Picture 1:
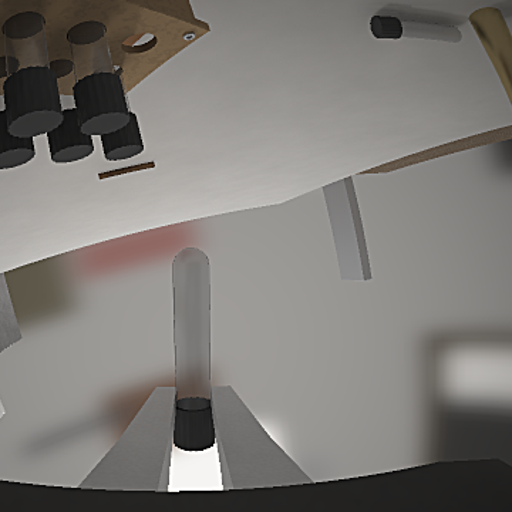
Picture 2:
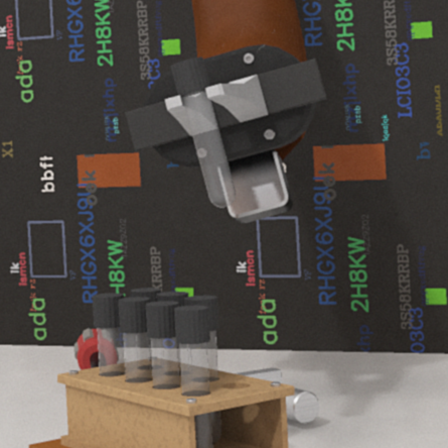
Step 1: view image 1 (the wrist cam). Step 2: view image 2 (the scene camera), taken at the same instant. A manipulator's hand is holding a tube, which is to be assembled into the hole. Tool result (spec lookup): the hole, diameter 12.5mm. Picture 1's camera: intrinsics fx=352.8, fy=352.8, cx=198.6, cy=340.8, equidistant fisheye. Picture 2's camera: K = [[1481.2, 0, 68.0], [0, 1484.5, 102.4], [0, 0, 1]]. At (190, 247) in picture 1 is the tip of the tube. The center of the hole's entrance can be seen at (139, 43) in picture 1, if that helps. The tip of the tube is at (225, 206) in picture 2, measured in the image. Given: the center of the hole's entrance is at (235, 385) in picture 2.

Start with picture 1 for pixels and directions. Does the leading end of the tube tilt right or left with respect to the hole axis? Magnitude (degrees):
right, 12.5°
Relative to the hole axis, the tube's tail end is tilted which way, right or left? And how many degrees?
left, 12.5°
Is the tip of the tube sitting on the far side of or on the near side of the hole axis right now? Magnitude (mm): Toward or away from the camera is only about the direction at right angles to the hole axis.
0 mm
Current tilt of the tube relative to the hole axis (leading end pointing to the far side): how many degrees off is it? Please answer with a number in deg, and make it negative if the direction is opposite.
+3.7
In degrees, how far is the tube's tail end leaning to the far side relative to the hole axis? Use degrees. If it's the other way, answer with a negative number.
-3.7
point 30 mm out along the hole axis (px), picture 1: (157, 113)
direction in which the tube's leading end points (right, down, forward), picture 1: [-0.02, -0.99, -0.17]
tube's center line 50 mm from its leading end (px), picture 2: (195, 93)
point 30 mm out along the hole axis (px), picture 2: (231, 315)
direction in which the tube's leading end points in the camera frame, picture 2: [0.25, 0.96, -0.11]
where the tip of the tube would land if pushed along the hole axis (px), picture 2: (235, 385)
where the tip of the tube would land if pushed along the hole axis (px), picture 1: (139, 43)
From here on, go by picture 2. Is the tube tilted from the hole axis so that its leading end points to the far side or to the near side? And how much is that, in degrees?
near side, 5.2°
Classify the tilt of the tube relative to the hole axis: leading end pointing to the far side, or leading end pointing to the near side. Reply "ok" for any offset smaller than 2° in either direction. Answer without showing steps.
near side
